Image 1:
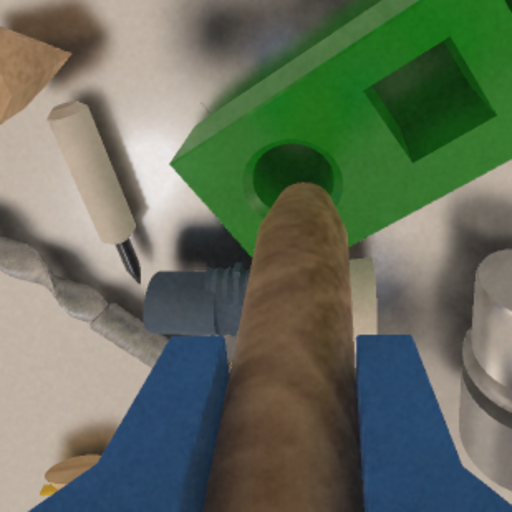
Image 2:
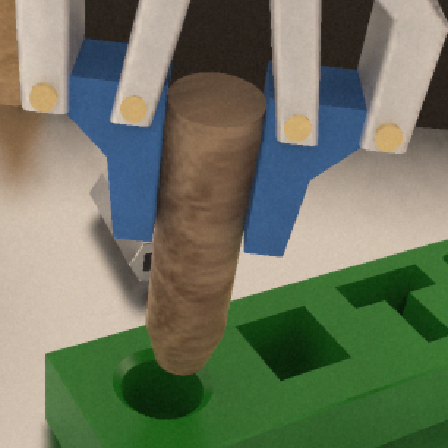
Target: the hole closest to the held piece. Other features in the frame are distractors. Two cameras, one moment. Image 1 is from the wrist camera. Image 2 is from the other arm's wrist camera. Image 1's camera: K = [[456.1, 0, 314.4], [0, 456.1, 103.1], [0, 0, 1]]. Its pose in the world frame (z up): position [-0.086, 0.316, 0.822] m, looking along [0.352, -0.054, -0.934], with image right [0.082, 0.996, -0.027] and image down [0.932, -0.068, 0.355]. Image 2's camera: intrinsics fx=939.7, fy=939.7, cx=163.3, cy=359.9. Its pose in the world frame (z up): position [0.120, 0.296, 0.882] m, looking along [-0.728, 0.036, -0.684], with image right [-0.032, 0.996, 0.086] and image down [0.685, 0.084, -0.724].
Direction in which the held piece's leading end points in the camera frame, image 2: [-0.08, 0.67, 0.74]
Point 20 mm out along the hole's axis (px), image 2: (171, 316)
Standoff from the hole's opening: 8.8 mm
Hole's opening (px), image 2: (163, 382)
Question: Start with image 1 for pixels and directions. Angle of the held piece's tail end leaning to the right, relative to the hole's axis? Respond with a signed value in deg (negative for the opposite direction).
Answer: 1
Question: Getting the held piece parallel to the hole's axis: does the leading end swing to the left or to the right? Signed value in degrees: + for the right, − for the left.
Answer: 1
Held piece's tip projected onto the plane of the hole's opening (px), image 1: (306, 184)
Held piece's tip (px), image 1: (304, 205)
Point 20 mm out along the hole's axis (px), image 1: (284, 240)
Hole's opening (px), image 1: (292, 185)
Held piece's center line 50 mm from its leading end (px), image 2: (206, 171)
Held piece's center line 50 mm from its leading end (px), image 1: (285, 487)
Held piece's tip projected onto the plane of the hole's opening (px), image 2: (177, 383)
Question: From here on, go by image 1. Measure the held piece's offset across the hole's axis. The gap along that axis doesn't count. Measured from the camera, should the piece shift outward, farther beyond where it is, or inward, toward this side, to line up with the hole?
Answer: Outward
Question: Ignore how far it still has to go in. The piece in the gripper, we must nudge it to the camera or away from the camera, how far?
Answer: Away from the camera, 0.7 mm.
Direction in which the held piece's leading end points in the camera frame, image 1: [0.02, -0.42, 0.91]
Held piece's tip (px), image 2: (181, 355)
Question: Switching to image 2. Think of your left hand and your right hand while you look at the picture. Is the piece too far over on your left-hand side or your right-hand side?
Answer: It's too far over on the right-hand side.
